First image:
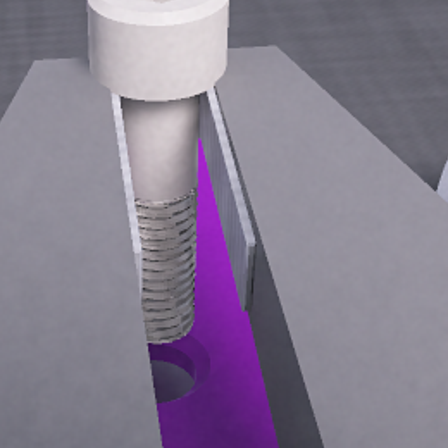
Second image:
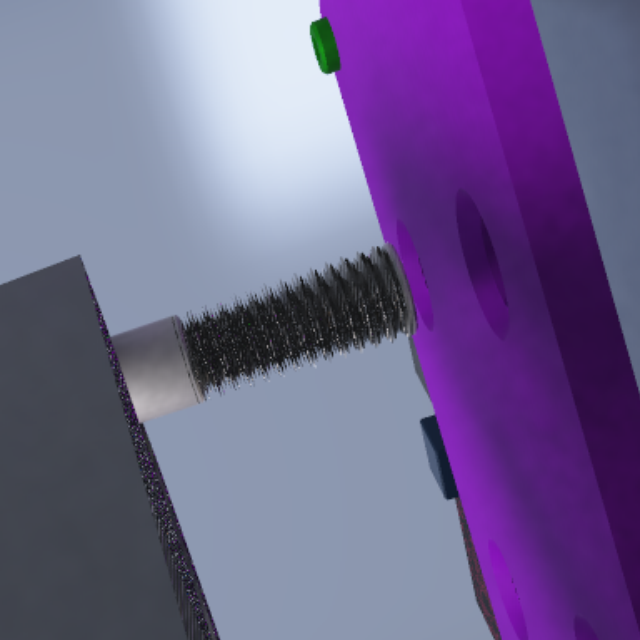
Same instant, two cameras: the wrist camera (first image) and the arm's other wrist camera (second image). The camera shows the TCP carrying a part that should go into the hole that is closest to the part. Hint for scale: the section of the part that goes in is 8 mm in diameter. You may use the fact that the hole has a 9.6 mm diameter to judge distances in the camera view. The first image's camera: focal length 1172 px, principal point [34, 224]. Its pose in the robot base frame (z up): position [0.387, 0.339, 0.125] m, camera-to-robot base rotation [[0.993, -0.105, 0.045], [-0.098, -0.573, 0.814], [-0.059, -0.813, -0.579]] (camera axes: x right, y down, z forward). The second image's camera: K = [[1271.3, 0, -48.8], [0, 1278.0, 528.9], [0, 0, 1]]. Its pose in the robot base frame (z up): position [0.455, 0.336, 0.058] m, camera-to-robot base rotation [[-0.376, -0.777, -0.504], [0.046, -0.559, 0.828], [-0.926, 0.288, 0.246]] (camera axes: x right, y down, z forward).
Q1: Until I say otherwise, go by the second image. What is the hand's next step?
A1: It's lined up and straight, so push it straight in.
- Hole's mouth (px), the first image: [152, 362]
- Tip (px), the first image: [157, 321]
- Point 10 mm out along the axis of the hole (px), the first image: [152, 291]
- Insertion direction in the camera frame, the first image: [0.06, 0.81, 0.58]
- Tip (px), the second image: [403, 287]
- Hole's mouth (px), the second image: [481, 265]
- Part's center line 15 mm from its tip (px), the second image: [221, 348]
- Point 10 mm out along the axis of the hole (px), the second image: [355, 307]
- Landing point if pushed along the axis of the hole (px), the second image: [481, 261]
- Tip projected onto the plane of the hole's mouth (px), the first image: [157, 363]
